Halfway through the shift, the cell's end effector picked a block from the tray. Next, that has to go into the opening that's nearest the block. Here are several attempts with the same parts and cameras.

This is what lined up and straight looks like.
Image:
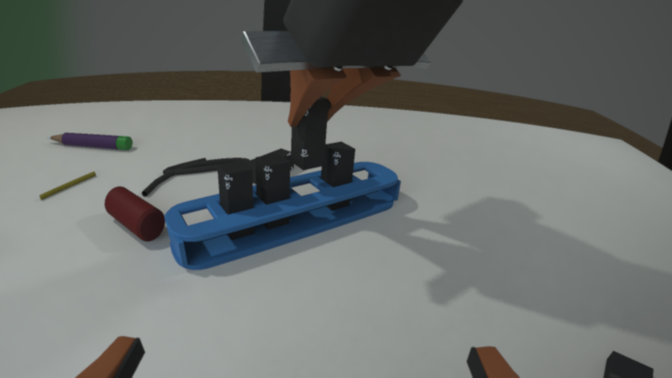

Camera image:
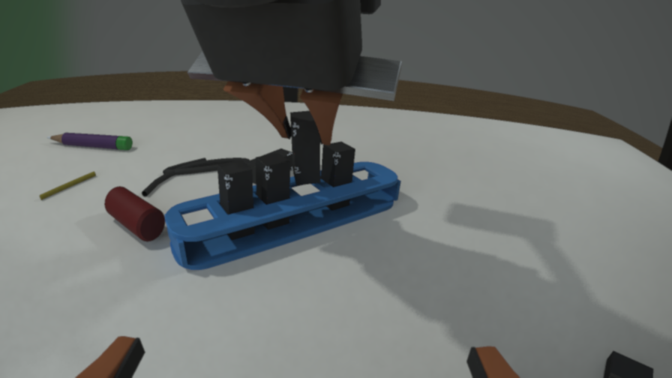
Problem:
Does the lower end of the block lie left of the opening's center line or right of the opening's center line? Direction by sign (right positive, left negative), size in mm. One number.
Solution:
0.0
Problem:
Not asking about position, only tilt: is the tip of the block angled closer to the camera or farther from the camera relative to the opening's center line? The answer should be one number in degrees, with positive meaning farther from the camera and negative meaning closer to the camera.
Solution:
7
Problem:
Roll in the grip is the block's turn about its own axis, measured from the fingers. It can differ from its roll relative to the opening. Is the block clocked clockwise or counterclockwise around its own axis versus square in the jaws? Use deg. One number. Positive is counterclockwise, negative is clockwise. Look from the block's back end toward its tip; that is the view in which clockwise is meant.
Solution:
28
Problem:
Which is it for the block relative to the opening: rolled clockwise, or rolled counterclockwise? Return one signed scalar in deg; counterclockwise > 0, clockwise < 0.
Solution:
-23
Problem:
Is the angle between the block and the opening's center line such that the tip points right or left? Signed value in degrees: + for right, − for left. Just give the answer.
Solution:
4

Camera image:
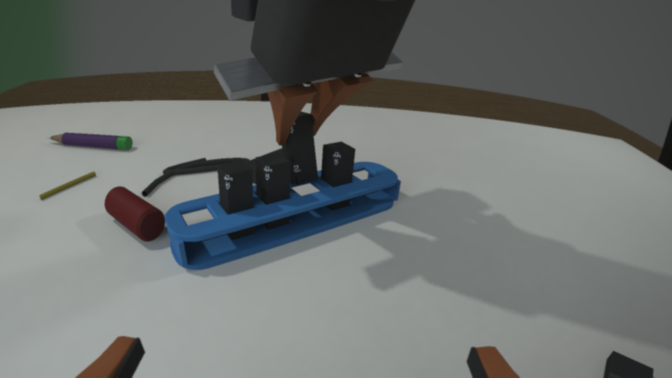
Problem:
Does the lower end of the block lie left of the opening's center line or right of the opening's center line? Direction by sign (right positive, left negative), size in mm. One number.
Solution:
-3.1
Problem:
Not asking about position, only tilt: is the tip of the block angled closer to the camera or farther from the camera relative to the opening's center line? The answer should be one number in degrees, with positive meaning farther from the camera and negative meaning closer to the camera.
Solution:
-3
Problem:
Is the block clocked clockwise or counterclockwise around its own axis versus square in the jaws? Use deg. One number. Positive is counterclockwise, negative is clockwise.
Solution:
0
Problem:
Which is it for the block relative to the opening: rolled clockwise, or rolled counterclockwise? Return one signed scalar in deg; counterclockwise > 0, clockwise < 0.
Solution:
0
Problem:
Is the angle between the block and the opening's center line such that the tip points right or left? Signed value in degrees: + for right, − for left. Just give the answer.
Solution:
9
